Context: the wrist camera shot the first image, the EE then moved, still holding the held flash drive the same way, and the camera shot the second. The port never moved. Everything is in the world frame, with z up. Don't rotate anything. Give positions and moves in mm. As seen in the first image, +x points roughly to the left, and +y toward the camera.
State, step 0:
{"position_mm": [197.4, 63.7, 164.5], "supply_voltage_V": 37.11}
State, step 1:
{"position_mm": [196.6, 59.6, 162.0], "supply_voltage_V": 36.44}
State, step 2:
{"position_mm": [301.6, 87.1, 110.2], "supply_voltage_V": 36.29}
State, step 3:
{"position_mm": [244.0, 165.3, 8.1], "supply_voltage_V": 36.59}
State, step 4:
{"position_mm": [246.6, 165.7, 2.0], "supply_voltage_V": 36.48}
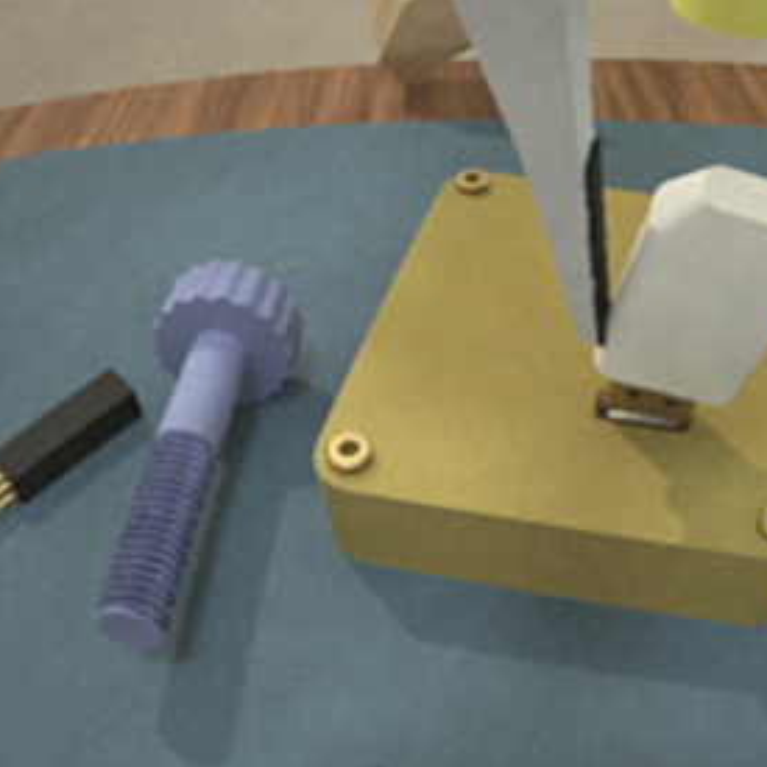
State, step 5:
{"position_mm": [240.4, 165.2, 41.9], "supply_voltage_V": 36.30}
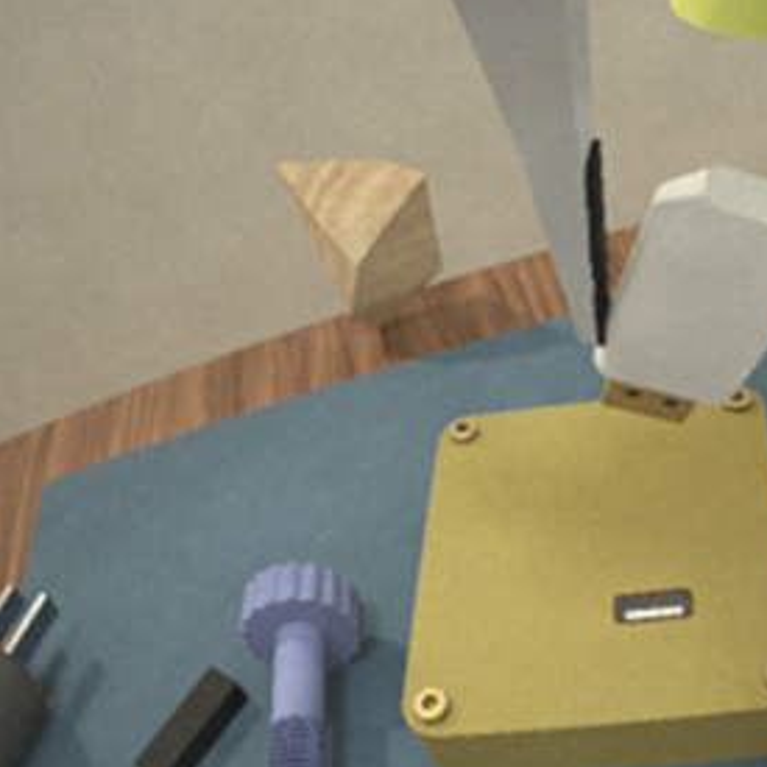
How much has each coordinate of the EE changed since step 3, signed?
[-3.6, -0.1, 33.8]
